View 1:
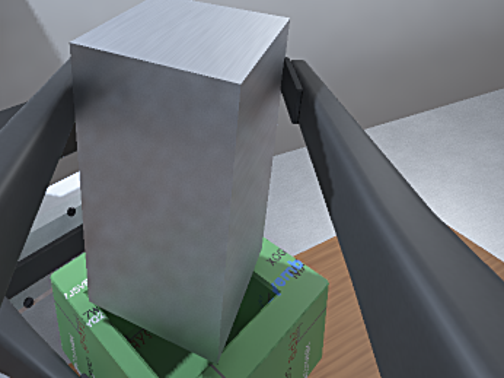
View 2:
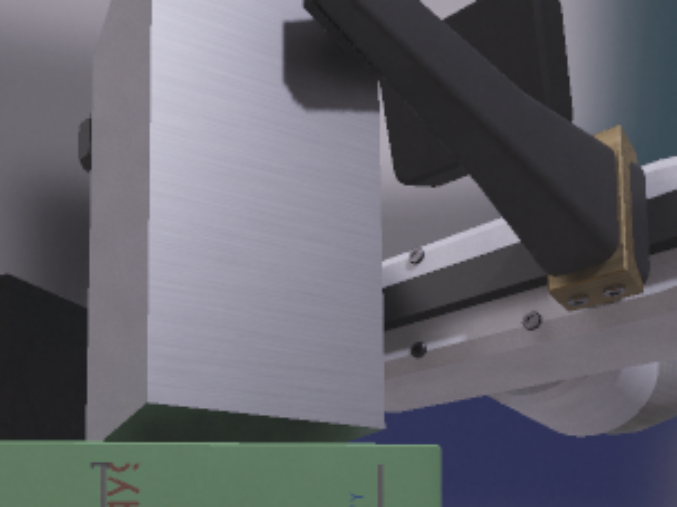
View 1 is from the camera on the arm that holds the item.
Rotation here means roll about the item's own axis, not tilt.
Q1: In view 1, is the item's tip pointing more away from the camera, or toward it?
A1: away
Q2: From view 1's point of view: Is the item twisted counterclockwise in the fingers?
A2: no
